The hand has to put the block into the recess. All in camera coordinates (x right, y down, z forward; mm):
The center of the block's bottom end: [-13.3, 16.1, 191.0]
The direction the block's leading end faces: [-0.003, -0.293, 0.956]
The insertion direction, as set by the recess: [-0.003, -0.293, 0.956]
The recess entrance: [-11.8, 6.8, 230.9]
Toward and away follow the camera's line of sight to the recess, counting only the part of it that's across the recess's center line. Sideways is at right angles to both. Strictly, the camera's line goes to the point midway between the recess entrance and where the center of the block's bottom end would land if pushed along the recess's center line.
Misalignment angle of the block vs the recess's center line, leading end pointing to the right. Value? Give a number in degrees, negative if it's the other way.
0.0
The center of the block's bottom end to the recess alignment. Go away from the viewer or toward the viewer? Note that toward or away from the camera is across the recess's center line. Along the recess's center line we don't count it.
Away
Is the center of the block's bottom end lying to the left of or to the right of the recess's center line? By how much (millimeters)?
Left, 2.0 mm
